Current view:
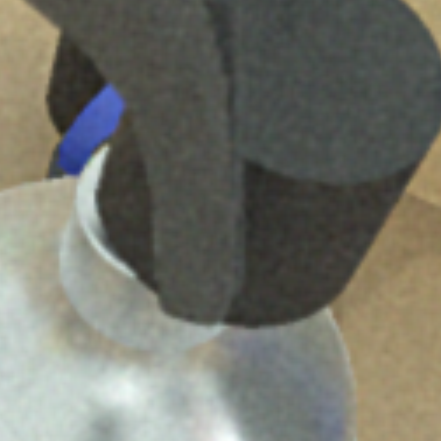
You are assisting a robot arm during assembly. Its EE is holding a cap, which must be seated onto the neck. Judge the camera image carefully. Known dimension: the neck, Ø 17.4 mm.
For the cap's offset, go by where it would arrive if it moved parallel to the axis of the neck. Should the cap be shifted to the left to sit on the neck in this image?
Yes
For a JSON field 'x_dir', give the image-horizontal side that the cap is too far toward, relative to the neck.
right
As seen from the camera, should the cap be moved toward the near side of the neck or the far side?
far
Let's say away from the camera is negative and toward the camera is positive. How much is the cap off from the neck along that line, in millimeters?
+2.6 mm
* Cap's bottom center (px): (231, 211)
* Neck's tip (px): (174, 204)
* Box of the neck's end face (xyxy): [77, 127, 269, 286]
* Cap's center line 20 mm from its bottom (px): (302, 66)
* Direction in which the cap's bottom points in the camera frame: [-0.29, 0.59, 0.76]
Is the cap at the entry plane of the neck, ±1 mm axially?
No
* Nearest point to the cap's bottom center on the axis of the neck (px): (186, 170)
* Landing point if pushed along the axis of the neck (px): (219, 244)
